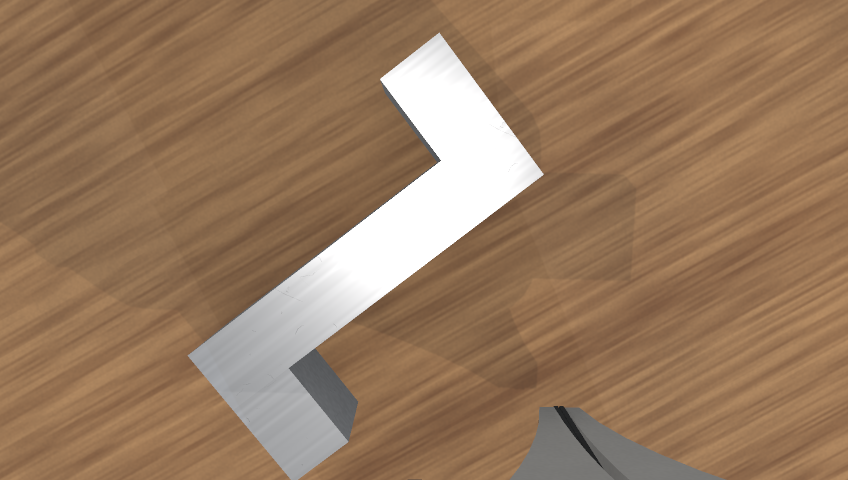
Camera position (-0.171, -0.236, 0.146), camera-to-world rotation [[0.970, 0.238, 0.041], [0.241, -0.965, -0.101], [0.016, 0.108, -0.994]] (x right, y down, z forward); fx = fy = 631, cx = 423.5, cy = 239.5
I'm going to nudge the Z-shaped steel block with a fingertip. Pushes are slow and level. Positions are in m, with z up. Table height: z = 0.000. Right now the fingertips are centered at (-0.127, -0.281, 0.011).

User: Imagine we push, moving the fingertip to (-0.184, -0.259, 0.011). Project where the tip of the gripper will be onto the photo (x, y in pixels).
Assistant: (324, 262)

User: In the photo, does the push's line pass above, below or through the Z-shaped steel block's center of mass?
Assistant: Below it

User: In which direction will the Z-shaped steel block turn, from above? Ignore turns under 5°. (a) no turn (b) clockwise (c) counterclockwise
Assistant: b

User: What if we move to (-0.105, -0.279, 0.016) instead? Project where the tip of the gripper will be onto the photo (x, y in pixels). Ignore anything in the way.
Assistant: (661, 437)
